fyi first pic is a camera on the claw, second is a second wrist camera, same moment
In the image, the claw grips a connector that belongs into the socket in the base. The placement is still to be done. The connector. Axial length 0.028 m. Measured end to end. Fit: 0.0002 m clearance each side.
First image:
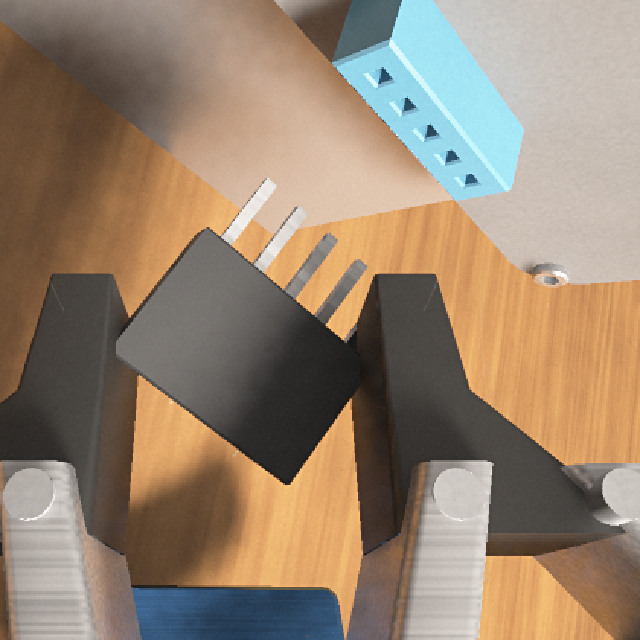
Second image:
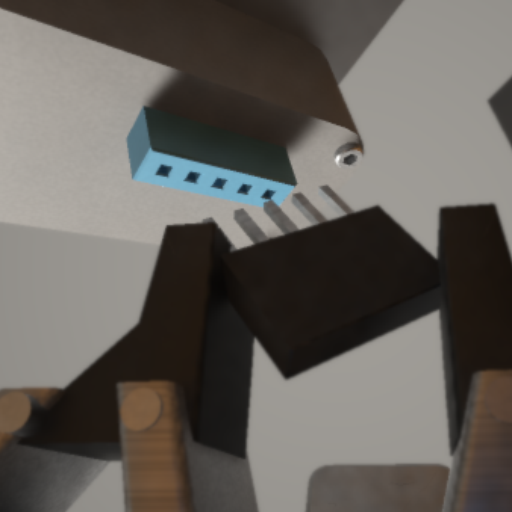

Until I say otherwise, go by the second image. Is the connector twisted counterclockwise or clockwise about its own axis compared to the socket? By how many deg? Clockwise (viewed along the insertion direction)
counterclockwise, 22 degrees

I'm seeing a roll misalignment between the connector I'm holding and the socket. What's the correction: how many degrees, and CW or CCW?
22° CW

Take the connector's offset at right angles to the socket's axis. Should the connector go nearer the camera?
No

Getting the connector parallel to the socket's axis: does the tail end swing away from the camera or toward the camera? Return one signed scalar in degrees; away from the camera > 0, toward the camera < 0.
+8

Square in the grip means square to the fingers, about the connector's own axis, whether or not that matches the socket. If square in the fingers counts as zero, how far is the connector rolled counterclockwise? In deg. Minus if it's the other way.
-19

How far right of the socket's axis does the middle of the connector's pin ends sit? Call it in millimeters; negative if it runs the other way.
+6.5

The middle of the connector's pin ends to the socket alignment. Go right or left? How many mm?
left, 6.5 mm

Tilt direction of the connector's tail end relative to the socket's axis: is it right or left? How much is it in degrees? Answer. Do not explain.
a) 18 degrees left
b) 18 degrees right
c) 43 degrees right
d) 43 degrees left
b

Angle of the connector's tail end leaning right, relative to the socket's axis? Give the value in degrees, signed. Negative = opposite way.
+18
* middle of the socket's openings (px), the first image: (426,133)
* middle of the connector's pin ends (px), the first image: (331,237)
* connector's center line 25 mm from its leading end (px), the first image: (210,398)
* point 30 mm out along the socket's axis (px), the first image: (365,364)
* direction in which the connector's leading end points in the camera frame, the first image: [0.59, -0.79, 0.15]
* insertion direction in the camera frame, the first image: [0.30, -0.91, 0.30]
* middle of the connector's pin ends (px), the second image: (267,205)
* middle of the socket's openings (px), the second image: (220,183)
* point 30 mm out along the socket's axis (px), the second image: (257,333)
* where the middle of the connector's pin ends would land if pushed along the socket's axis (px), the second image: (250,144)
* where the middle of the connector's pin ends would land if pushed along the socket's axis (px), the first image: (357,150)

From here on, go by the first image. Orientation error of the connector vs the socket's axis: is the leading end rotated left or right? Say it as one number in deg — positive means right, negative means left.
+20

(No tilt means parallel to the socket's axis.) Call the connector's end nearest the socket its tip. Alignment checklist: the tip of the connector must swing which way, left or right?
left
